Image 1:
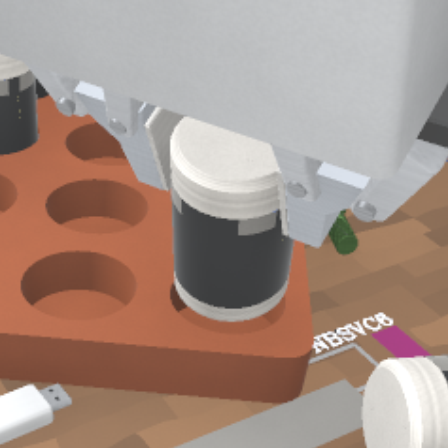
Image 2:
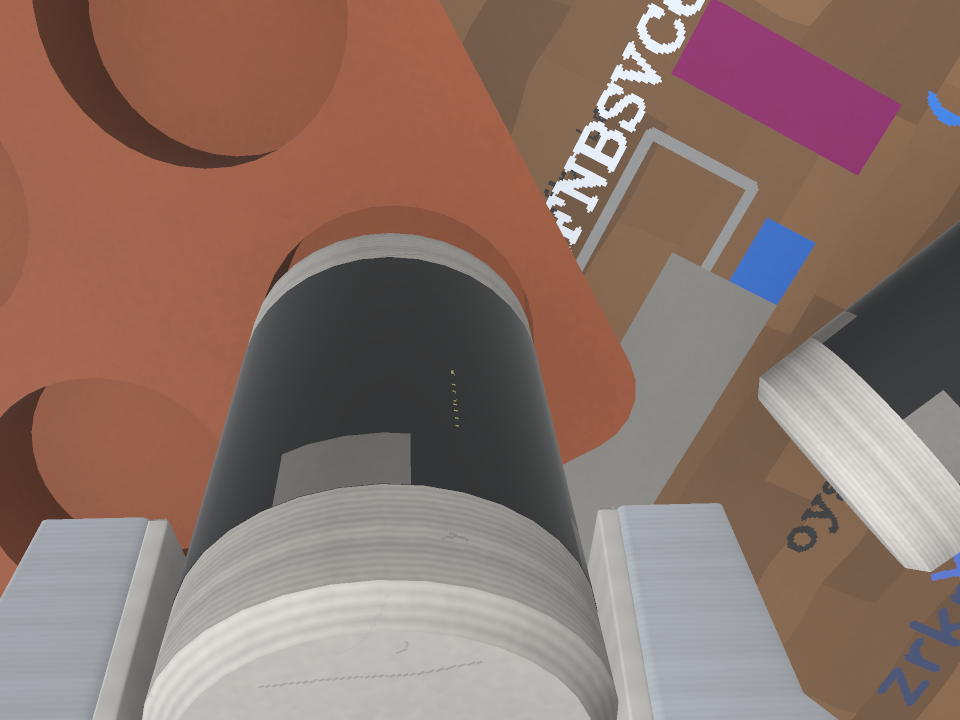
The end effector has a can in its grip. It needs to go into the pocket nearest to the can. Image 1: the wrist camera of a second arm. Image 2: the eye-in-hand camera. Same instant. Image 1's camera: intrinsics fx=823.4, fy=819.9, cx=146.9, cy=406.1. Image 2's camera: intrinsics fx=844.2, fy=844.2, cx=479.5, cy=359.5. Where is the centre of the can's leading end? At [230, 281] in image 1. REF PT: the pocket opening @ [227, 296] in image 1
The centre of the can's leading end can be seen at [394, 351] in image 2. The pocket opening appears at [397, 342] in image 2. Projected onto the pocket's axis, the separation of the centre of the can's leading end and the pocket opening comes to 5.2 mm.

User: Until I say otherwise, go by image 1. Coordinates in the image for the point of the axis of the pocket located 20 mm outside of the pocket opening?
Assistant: [236, 237]

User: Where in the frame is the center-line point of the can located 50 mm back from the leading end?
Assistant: [238, 141]

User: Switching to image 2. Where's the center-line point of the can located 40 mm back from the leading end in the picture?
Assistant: [388, 632]

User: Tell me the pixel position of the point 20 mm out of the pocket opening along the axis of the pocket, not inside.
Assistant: [385, 403]

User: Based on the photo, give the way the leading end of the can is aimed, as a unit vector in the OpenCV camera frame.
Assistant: [-0.07, -0.55, 0.83]

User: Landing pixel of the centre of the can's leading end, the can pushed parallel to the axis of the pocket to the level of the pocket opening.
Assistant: [397, 338]

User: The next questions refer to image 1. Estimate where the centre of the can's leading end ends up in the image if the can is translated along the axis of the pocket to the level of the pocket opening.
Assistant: [228, 295]

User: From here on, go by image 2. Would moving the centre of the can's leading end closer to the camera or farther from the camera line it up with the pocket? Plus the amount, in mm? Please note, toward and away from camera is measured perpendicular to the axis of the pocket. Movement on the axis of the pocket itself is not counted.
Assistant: farther, 0.5 mm

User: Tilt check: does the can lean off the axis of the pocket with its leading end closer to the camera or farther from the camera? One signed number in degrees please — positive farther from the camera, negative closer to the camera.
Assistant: -13

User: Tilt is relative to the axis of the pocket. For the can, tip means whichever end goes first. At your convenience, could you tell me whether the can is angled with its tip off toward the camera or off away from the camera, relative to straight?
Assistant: Toward

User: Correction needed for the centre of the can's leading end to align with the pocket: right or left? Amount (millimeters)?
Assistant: right, 0.2 mm

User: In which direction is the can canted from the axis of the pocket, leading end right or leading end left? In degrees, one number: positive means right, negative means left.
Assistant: -6
